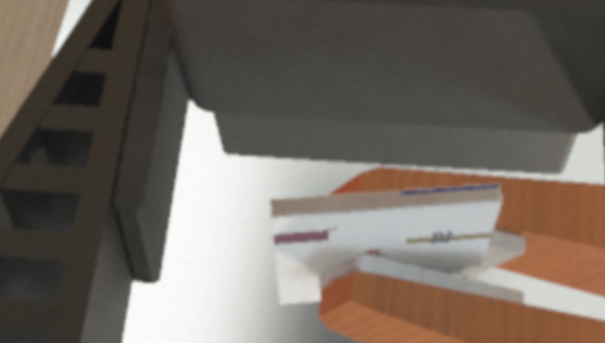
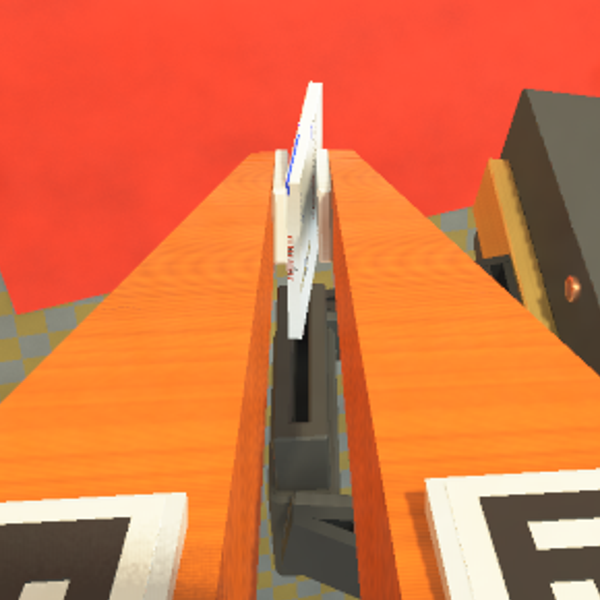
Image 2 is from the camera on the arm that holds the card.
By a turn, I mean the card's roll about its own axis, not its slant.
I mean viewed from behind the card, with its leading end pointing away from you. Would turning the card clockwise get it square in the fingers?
No
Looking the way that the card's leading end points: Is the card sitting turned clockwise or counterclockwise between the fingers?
Clockwise
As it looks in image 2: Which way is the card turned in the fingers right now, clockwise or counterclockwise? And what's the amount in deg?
9 degrees clockwise
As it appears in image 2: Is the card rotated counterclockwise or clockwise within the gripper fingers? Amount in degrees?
9 degrees clockwise
